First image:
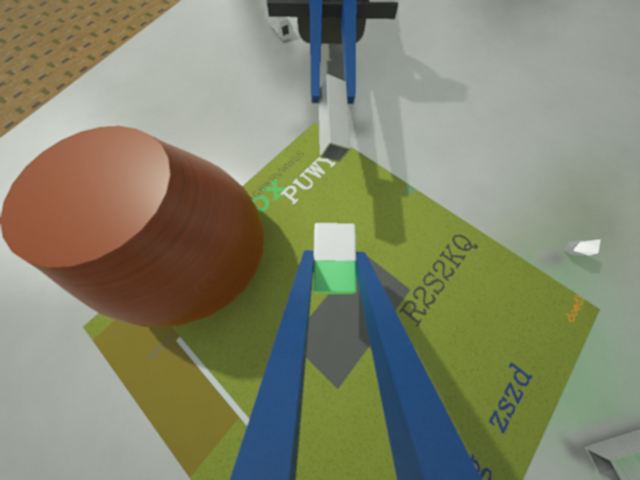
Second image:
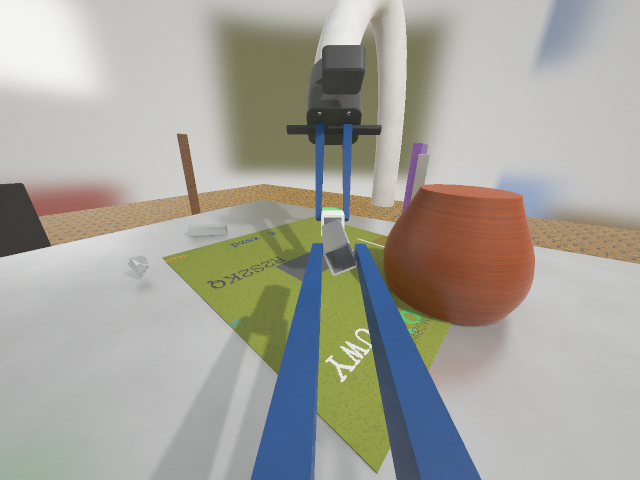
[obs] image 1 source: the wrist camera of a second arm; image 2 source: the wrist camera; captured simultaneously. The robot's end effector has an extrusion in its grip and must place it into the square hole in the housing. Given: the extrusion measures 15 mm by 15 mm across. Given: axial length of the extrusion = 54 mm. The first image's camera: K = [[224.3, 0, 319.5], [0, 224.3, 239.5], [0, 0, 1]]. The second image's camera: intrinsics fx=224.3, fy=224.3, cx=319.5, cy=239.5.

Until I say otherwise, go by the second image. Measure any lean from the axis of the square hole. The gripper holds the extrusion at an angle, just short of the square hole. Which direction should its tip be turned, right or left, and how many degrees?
Right, 2 degrees
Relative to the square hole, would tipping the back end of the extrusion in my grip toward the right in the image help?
No
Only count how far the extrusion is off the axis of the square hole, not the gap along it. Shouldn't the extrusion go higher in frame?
No
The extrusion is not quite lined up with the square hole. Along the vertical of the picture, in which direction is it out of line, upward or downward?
Upward
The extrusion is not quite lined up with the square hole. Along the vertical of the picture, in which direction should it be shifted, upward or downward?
Downward
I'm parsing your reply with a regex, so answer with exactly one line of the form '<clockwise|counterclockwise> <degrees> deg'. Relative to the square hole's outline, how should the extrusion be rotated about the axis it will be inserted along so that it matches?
clockwise 23 deg
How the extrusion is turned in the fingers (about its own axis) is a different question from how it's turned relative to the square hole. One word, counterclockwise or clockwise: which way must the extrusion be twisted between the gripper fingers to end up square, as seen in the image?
clockwise
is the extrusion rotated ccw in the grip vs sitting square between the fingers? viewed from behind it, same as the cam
yes
